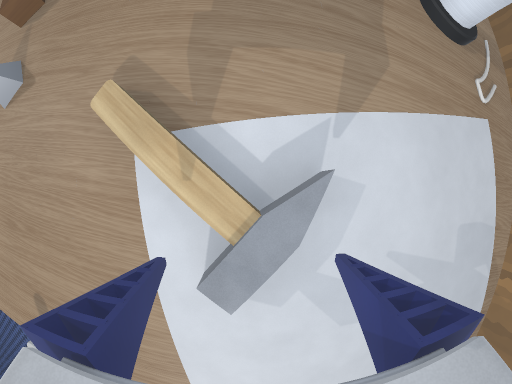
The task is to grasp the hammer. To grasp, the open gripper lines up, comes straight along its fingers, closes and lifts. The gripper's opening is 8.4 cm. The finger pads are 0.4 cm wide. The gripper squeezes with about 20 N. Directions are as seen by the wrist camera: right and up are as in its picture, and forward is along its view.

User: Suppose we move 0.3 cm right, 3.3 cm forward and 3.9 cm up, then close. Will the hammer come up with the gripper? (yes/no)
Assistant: no
